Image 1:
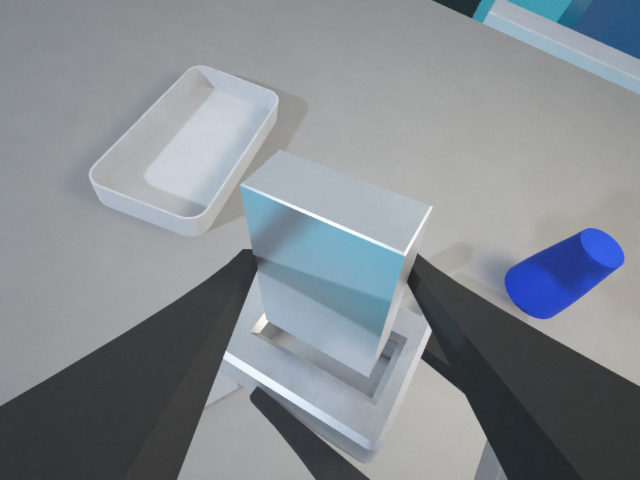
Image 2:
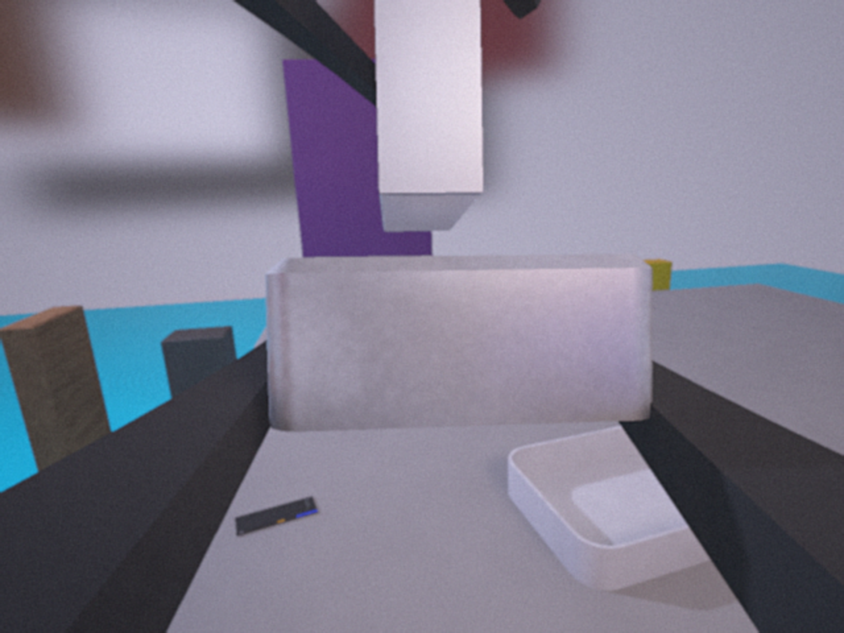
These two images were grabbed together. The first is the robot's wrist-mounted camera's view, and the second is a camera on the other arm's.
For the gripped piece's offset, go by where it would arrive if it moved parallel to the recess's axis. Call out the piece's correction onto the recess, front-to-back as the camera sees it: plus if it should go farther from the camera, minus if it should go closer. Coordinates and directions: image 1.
+2.5 mm

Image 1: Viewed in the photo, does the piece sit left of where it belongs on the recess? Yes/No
Yes

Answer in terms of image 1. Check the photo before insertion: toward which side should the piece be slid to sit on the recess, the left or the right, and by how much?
The right, 0.7 mm

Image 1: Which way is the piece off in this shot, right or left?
It's off to the left.

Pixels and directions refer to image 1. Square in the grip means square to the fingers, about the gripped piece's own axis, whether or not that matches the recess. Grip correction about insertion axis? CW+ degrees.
-30°

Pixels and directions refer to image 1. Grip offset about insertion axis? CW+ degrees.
+30°

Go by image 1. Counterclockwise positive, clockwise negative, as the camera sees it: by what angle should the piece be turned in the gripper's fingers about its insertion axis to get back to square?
30°
